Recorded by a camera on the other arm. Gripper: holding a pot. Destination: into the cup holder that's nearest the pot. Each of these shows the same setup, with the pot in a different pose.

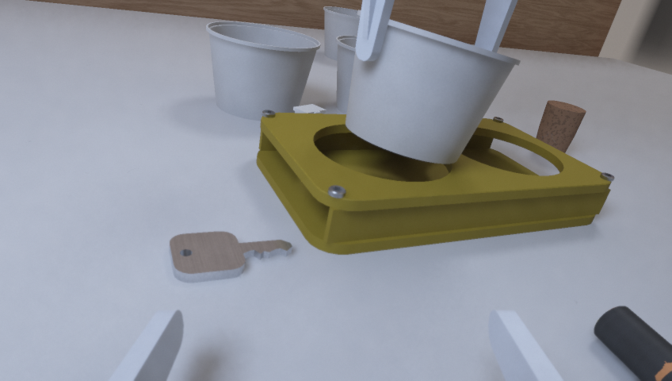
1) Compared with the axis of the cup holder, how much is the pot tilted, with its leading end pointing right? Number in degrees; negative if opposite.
-5

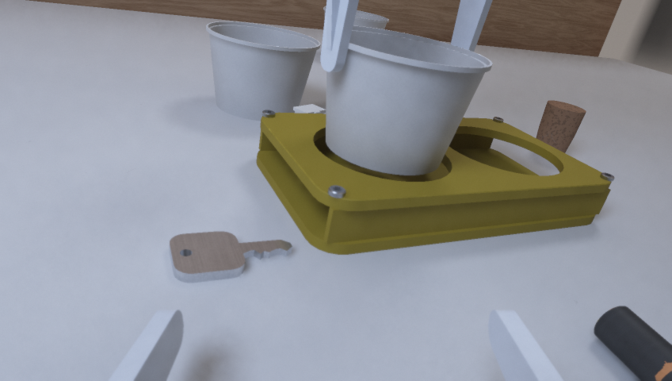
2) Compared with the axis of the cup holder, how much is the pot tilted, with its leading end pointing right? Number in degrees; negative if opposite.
0

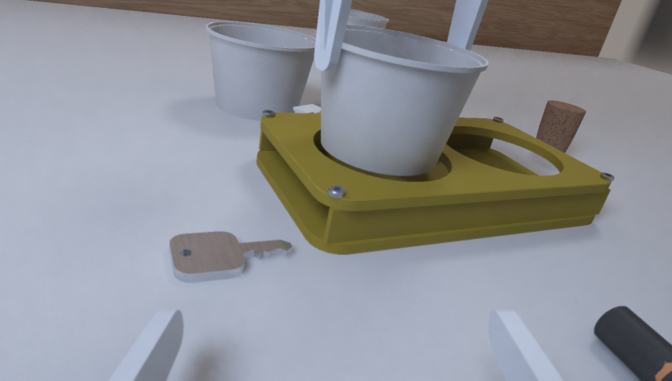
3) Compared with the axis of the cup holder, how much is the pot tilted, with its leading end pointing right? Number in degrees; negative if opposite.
0

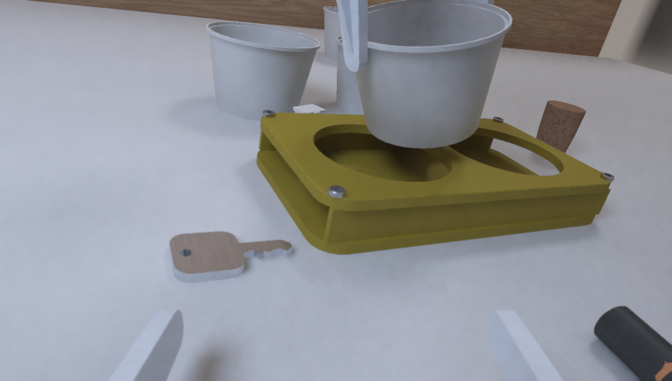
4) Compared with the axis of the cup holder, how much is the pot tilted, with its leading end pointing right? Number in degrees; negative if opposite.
12

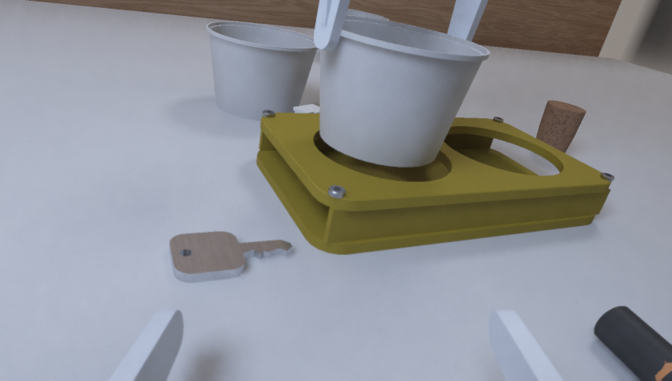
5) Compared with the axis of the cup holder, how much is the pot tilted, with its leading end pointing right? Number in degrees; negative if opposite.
0

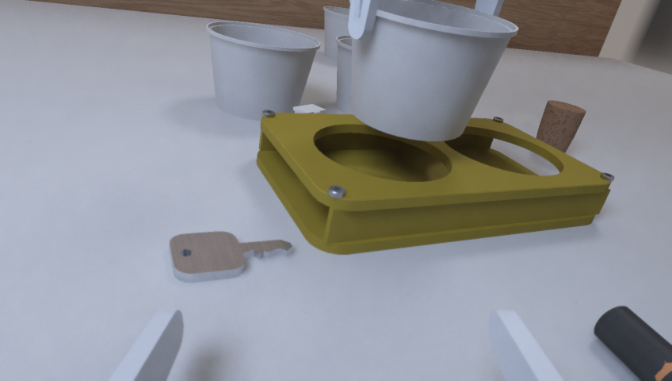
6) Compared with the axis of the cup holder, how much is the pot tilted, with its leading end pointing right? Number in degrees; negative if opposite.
0

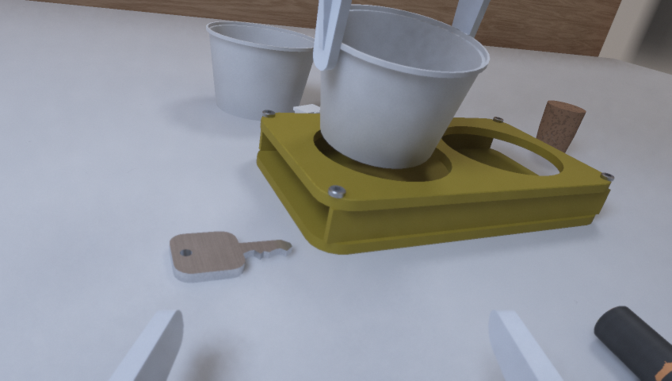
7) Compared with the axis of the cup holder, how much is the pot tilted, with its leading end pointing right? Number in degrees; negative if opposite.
-2

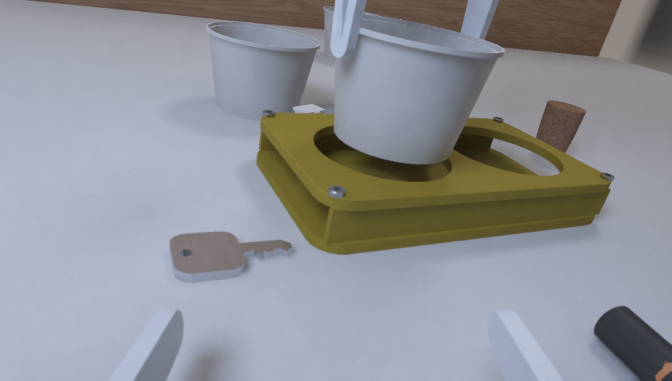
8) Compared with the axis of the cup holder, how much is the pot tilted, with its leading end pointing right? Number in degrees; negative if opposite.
0
